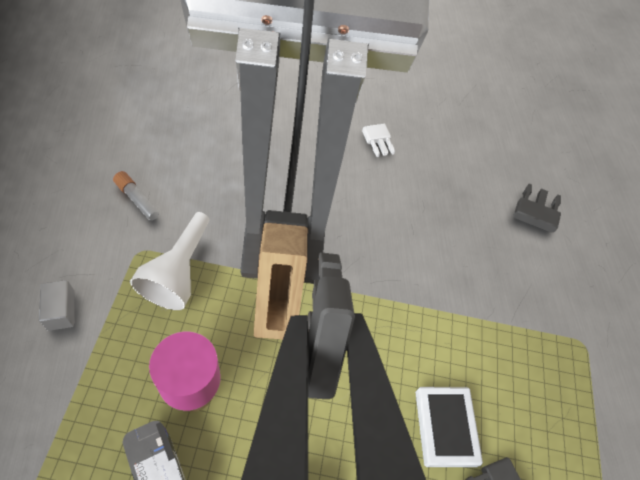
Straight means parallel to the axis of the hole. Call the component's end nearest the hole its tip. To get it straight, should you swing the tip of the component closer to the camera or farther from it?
closer

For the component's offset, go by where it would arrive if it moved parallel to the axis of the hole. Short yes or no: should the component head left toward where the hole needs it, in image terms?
Yes

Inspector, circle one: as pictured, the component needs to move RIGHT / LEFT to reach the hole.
Left

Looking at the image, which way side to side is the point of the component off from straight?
Left

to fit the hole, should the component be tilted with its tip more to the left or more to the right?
right

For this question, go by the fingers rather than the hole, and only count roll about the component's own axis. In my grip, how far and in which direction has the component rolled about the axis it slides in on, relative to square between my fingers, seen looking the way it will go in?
11° clockwise

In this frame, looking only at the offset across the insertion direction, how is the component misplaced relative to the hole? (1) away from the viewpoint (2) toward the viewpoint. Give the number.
2

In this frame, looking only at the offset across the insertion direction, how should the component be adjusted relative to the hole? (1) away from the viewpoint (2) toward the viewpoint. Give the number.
1

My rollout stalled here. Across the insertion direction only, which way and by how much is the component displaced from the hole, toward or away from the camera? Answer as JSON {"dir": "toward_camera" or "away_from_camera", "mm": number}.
{"dir": "toward_camera", "mm": 11.9}

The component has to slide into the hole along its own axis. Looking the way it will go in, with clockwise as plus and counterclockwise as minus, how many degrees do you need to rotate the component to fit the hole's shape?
-2°

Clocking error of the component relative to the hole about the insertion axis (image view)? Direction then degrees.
CW 2 deg
